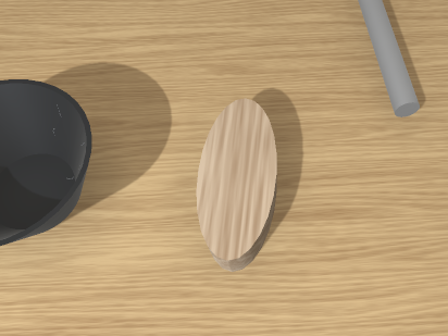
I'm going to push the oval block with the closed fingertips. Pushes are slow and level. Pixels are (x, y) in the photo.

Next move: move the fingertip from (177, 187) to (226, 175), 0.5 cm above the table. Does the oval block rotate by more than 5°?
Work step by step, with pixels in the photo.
In the photo, it goes mostly right.
The center of mass is at (239, 180). Projected to the push's height, it's at (240, 186).
The push's line passes above the center of mass.
Pushing right, above the center of mass, turns it clockwise.
Answer: Yes
